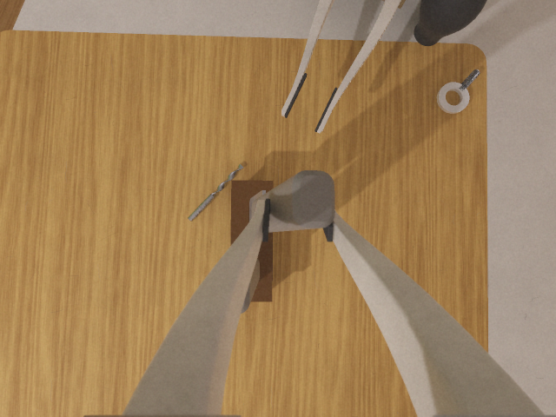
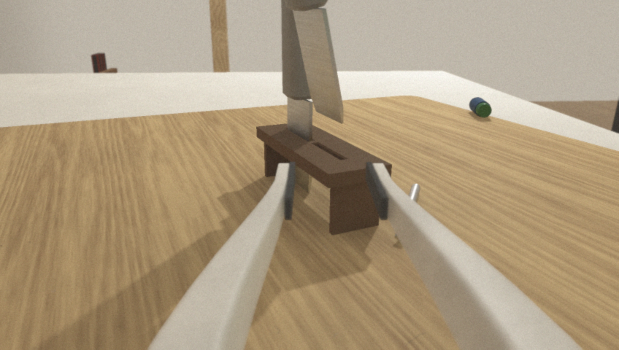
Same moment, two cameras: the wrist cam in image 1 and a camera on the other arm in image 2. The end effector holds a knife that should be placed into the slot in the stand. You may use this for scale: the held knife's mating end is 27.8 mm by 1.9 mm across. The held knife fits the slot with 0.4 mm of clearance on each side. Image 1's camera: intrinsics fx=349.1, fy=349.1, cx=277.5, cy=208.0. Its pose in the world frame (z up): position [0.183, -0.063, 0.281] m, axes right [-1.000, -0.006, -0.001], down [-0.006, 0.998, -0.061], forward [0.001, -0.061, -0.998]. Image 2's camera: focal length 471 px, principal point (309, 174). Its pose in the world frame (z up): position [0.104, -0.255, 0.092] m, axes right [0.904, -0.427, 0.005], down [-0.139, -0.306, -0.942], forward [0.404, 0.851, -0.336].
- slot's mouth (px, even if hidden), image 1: (251, 220)
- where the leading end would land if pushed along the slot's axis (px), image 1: (251, 220)
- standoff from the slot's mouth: 16 mm
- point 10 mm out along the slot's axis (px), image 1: (250, 220)
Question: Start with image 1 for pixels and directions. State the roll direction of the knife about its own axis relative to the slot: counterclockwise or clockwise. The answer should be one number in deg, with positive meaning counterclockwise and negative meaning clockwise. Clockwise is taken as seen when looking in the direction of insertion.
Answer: 1
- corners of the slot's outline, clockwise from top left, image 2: (312, 143), (317, 142), (346, 158), (341, 159)
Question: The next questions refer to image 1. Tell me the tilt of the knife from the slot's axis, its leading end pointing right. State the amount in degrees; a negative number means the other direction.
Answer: -14
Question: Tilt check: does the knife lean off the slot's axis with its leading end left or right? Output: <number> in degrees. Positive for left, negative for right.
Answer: 14
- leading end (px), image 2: (329, 117)
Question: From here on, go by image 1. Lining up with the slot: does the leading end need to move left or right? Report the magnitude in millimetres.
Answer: 0 mm
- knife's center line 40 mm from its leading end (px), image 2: (311, 27)
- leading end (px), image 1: (250, 220)
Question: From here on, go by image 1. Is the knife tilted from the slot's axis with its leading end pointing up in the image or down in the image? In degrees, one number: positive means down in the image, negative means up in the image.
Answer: 1
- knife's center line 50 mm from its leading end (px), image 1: (264, 215)
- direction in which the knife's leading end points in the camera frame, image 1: [-0.23, 0.08, 0.97]
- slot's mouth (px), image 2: (328, 150)
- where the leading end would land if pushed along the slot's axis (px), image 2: (328, 150)
